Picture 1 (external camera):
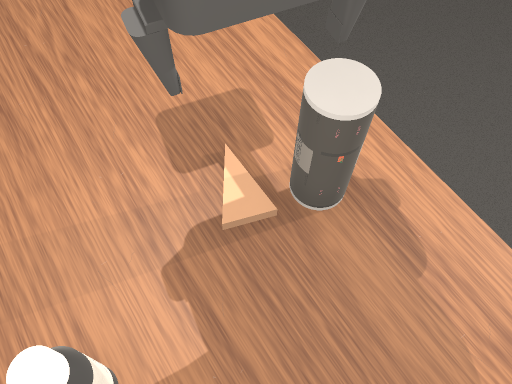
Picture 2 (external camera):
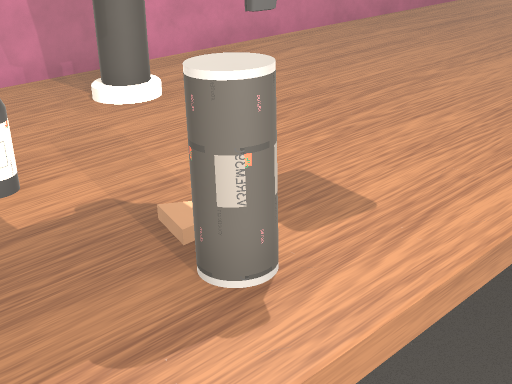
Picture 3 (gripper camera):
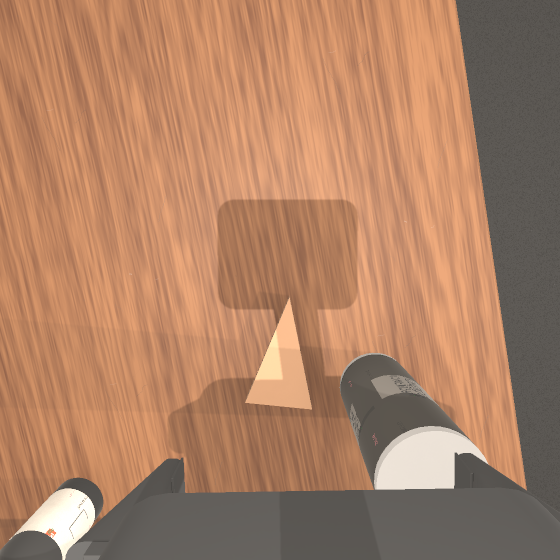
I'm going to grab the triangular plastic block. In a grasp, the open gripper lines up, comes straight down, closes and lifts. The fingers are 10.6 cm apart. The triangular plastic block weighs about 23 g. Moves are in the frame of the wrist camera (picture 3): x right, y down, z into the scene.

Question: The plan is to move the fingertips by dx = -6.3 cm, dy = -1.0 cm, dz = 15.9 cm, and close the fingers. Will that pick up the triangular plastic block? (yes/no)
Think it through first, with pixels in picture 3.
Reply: Open fingertips: (149, 368) and (286, 365)
Their height above the table: 0.2 cm
Way in: a finger hits the triangular plastic block at (286, 358).
Answer: no
